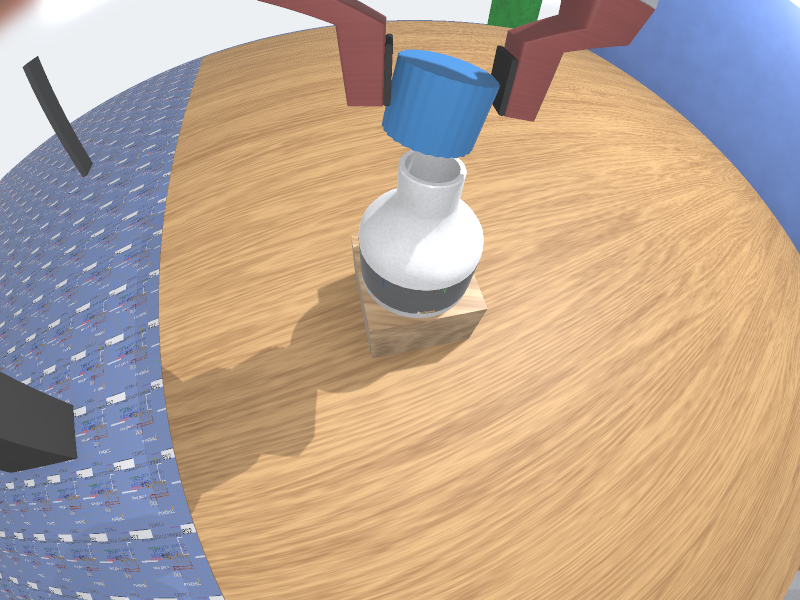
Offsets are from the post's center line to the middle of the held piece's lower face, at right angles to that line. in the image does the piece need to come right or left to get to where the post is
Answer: right
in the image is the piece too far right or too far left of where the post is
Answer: too far left
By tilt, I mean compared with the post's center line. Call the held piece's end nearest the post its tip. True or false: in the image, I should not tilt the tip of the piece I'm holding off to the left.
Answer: True
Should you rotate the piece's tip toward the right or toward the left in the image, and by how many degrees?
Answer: Toward the right, 9°
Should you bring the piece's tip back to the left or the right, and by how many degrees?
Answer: The right, 9°
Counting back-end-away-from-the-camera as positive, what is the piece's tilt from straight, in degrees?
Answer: 5 degrees
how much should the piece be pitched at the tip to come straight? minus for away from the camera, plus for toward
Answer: -5°
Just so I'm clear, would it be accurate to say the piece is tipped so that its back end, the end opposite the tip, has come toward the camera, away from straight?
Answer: No
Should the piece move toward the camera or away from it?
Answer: away
